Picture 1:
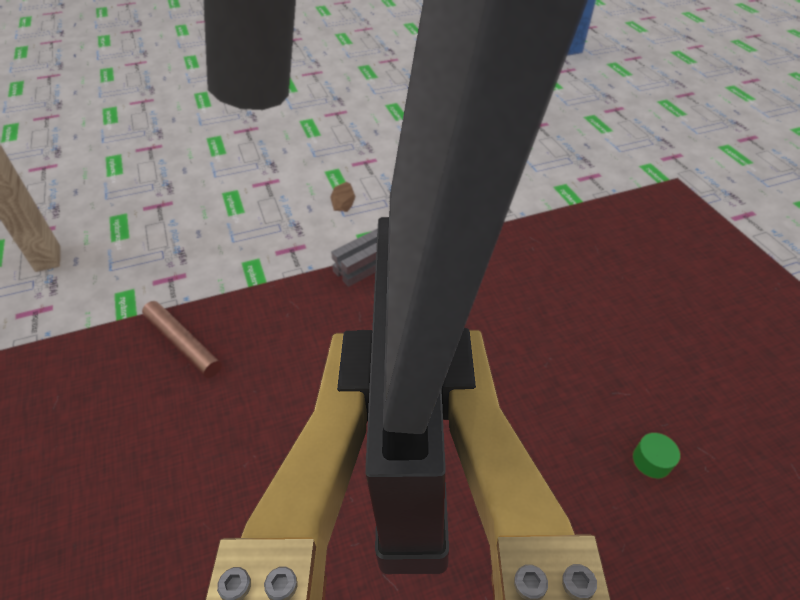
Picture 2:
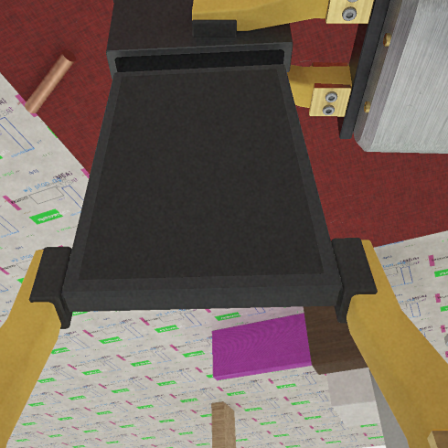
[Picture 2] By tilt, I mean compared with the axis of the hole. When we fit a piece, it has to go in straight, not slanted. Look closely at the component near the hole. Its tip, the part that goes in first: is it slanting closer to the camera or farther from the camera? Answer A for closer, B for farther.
B
